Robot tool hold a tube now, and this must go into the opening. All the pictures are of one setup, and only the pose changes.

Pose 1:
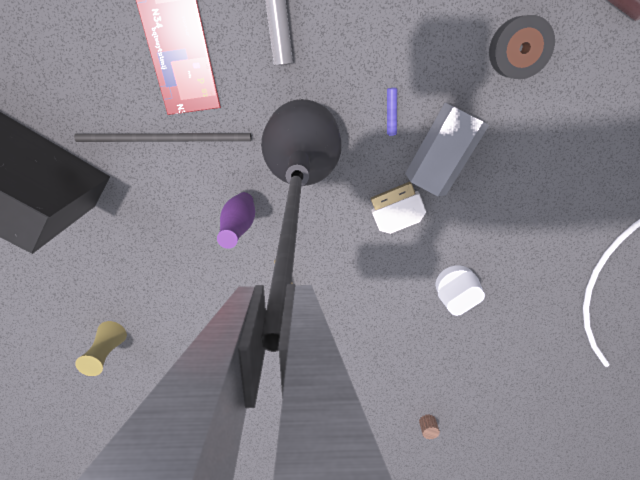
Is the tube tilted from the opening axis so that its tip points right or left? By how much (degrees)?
0 degrees

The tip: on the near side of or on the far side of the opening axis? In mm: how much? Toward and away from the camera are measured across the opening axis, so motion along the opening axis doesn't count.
Near side, 0.1 mm

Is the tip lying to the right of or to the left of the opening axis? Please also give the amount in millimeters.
Left, 0.3 mm

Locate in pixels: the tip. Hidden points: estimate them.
(295, 181)

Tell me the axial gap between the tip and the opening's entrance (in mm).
10.3 mm

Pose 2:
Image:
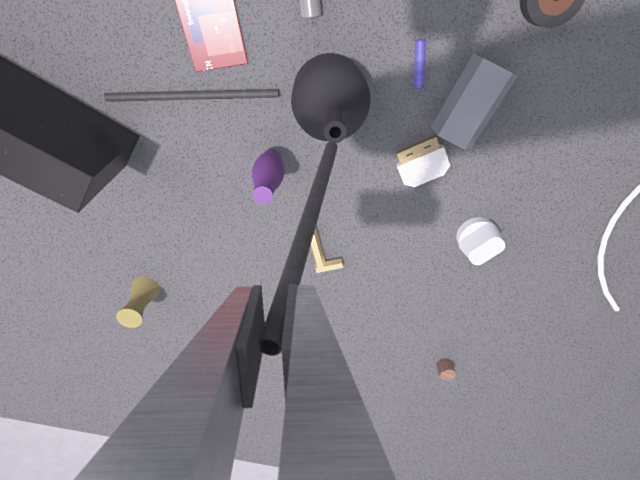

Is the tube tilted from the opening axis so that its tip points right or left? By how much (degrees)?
Right, 9 degrees

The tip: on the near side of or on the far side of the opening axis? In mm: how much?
Near side, 2.2 mm

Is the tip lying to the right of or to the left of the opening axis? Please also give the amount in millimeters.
Left, 2.8 mm

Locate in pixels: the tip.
(331, 147)

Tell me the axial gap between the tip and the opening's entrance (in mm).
29.5 mm

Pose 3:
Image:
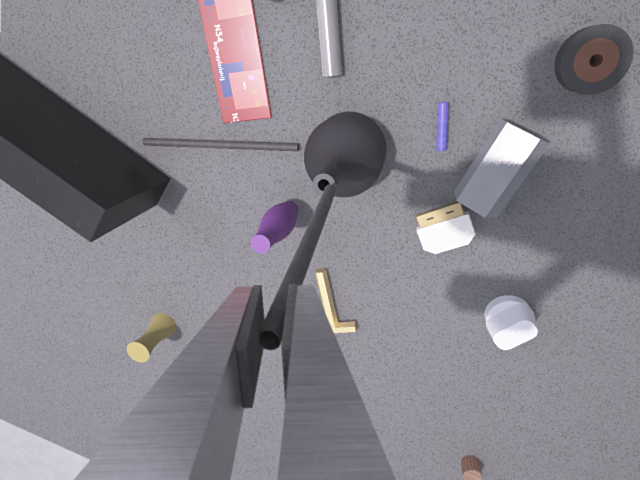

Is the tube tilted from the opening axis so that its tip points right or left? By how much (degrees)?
Left, 4 degrees

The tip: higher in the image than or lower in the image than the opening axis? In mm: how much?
Lower, 0.3 mm

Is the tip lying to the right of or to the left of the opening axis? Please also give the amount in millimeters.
Right, 5.0 mm

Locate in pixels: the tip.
(330, 190)

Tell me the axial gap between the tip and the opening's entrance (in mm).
7.5 mm

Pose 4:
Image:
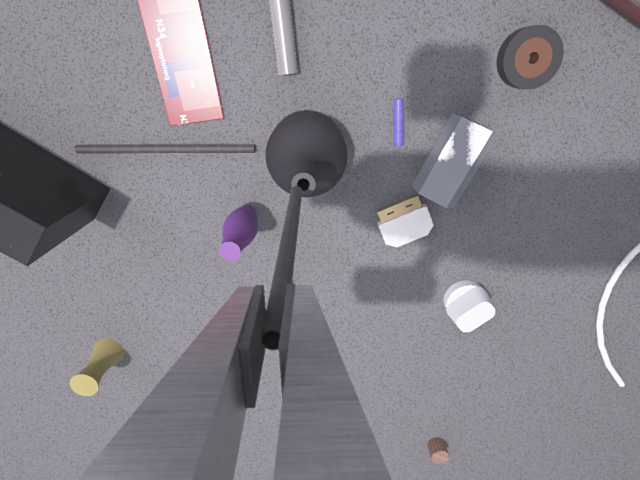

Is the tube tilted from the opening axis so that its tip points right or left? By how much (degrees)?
0 degrees

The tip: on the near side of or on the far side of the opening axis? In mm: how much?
Far side, 4.0 mm

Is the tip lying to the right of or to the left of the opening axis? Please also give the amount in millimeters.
Left, 3.0 mm

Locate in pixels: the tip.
(296, 191)

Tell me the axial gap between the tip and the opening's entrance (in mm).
0.9 mm

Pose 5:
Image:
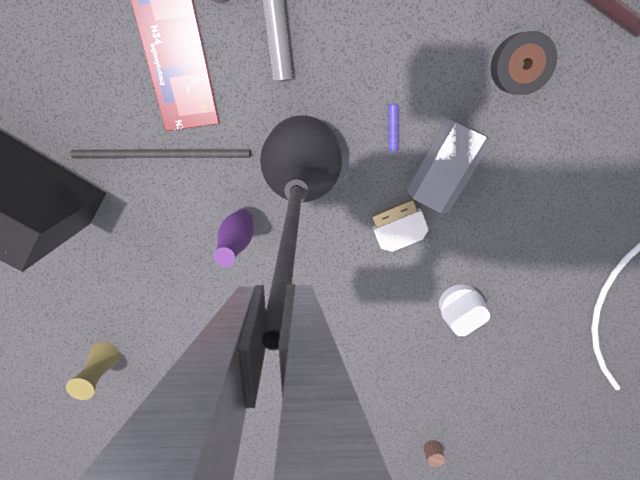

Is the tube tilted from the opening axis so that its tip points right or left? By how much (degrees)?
0 degrees

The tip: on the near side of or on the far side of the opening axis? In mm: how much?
0.0 mm

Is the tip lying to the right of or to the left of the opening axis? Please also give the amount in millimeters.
0.0 mm

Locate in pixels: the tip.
(296, 191)

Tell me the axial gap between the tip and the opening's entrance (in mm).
0.5 mm
